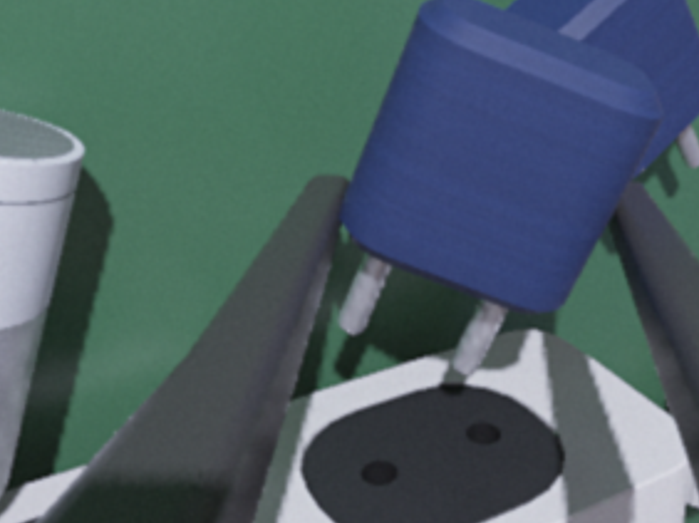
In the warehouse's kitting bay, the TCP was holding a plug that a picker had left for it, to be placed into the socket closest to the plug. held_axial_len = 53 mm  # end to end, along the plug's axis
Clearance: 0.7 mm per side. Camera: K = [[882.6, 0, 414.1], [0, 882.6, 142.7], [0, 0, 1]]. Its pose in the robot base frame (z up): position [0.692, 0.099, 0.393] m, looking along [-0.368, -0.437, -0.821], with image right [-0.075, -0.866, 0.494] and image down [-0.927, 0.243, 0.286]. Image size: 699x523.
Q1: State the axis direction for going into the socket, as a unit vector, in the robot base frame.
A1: [-1.00, 0.09, 0.00]

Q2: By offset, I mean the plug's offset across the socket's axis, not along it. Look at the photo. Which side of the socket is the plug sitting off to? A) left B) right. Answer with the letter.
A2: A

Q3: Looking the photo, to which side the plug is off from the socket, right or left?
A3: Left

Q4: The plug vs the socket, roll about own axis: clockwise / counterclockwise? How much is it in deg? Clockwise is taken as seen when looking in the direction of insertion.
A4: Clockwise, 33 degrees

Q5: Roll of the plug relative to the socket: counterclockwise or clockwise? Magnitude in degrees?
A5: Clockwise, 33 degrees

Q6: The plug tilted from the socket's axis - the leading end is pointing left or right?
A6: Left

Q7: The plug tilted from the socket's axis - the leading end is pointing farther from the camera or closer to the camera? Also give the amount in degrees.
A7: Farther, 3 degrees

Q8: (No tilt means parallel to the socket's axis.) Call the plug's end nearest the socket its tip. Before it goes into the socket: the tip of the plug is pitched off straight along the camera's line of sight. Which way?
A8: Away from the lens

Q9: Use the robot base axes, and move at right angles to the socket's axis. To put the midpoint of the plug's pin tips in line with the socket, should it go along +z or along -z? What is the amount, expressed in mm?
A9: +z, 6.2 mm

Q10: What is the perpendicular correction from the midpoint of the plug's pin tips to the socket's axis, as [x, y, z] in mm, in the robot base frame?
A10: [-0.1, -1.3, 6.2]

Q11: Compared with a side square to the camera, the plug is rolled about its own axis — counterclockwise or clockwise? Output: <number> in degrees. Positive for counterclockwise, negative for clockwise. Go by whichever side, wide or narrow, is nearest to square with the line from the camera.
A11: 10

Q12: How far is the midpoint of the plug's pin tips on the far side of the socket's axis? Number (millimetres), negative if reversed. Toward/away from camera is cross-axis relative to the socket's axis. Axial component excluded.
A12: 4.8

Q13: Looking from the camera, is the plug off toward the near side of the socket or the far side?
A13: Far side
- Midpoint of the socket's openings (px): (433, 452)
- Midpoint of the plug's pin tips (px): (406, 347)
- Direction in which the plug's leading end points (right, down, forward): [-0.36, 0.86, 0.35]
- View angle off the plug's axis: 57 degrees

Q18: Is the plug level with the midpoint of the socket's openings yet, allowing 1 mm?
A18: No
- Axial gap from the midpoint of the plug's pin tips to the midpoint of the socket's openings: 16.1 mm
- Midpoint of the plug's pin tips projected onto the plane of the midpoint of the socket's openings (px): (406, 433)
